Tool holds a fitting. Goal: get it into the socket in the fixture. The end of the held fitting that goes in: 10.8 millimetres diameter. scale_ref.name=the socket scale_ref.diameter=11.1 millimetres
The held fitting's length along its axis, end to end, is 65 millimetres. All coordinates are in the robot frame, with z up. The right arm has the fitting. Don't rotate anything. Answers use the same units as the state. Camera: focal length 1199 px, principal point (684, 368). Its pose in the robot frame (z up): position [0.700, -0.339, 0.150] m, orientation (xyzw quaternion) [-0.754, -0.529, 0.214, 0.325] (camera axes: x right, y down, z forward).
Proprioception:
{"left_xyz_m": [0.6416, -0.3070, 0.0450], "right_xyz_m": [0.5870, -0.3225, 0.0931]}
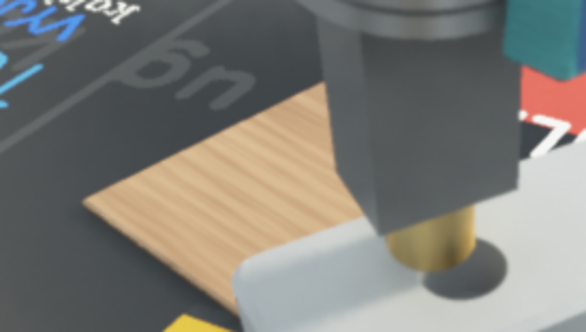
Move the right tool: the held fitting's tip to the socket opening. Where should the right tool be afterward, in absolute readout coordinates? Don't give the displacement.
[0.5911, -0.3197, 0.0914]
